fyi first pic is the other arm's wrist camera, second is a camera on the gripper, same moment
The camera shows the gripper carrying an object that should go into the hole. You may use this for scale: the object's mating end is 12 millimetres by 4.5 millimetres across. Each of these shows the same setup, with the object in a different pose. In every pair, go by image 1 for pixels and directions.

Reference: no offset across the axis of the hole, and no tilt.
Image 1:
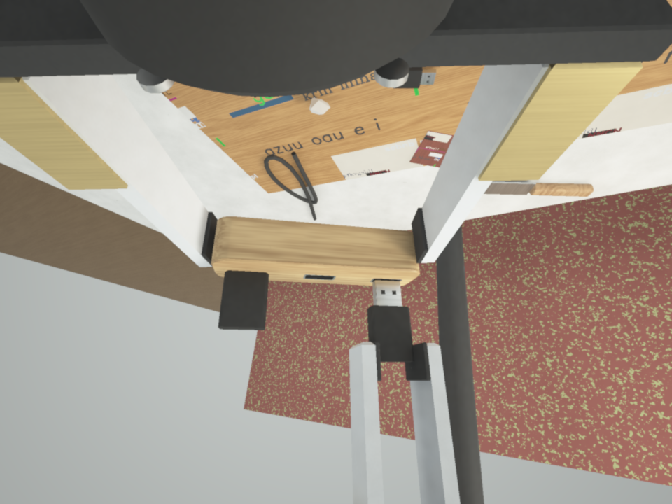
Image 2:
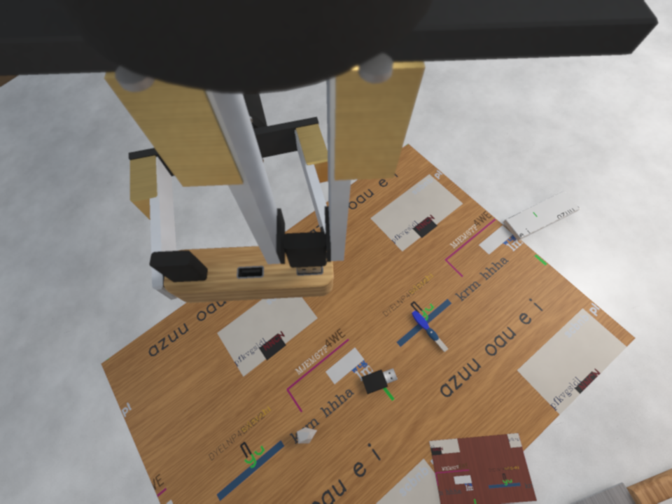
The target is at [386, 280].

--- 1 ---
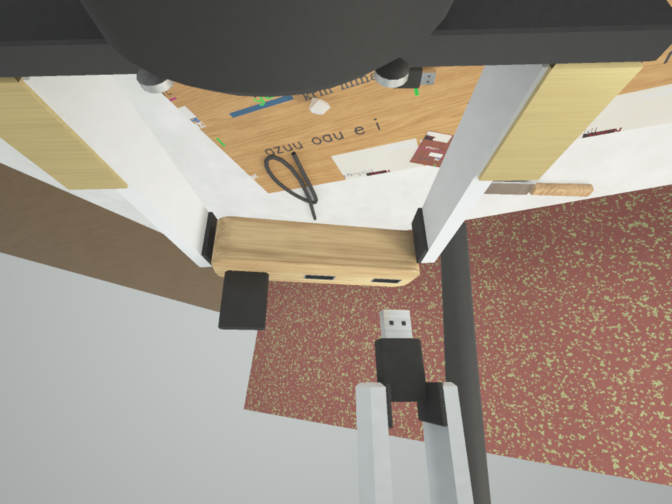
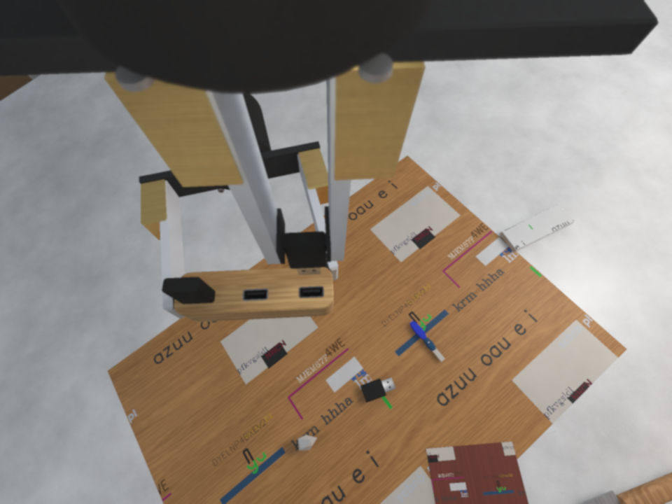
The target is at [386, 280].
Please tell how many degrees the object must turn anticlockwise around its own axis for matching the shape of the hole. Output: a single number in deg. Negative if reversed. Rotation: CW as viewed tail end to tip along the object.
-0.2
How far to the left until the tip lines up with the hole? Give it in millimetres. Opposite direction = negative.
3
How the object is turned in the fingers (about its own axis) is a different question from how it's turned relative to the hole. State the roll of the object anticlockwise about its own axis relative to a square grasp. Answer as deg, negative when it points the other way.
0.0
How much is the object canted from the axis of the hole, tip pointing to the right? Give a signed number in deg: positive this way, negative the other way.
-1.1
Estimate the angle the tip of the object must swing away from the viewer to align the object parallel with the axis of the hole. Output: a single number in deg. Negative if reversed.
-1.9
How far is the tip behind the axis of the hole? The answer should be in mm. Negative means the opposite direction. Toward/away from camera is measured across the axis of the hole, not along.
-6

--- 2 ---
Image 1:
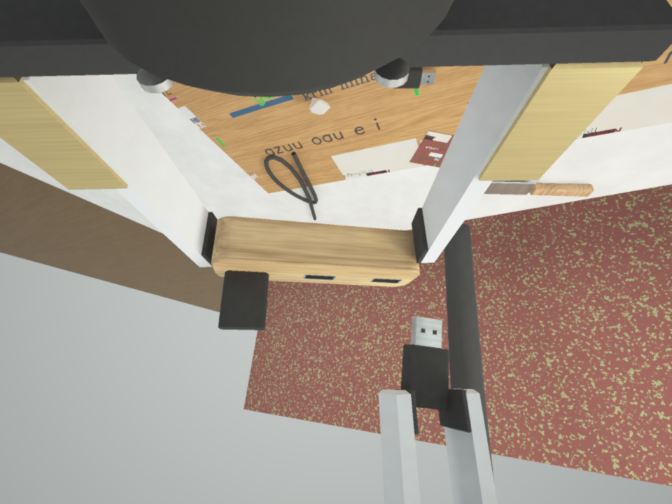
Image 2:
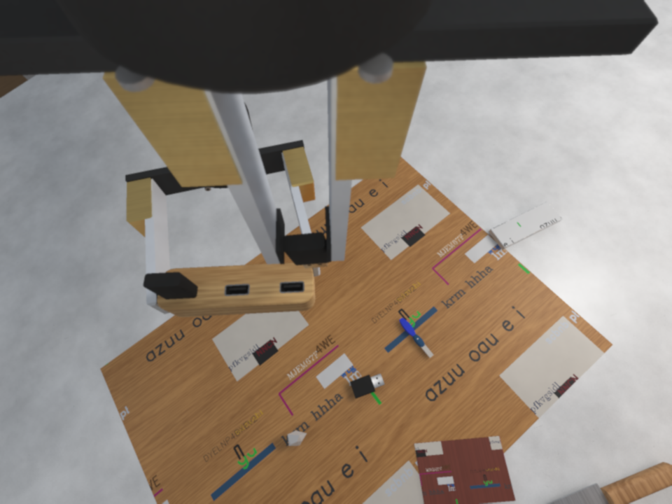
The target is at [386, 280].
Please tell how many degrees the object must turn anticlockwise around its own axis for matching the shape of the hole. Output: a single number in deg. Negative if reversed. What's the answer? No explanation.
0.0
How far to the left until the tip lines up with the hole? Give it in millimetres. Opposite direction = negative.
16
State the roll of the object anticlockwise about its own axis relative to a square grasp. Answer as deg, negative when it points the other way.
0.3
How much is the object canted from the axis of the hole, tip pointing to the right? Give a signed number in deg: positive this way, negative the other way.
8.3
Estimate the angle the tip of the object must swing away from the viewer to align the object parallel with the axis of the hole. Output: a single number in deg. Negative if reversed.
2.6

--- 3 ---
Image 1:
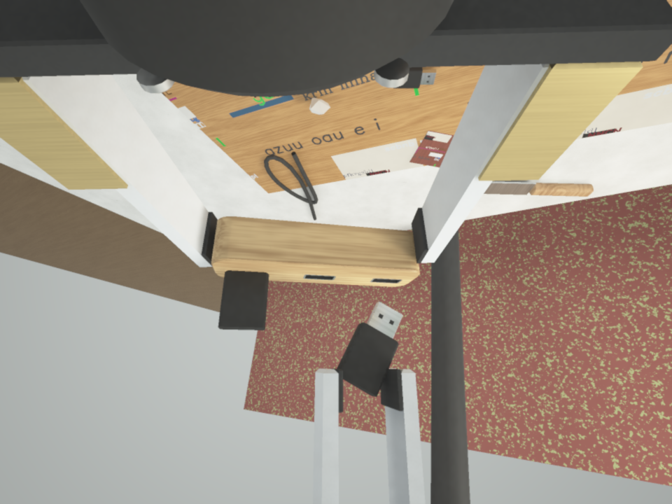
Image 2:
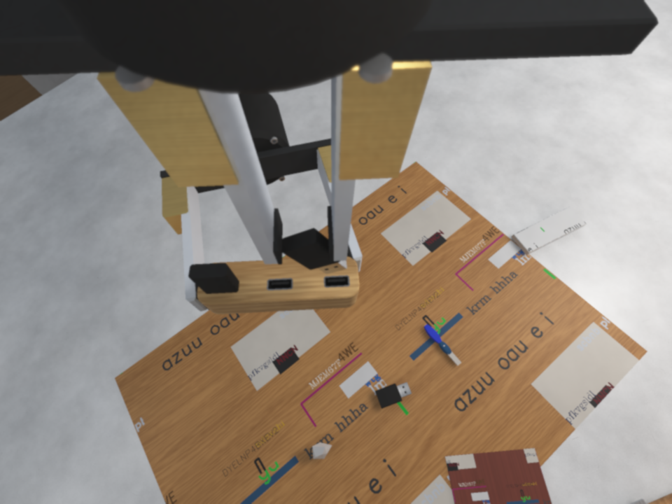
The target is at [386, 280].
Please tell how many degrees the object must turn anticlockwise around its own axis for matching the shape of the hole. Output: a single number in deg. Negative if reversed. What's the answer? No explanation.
0.0
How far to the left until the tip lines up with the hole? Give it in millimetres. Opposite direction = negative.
1
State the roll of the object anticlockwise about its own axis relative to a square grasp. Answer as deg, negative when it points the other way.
-0.1
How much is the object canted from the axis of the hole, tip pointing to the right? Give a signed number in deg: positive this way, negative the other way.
26.3
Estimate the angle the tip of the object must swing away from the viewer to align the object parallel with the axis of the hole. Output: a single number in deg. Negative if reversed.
-11.4
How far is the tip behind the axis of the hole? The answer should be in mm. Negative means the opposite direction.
-2
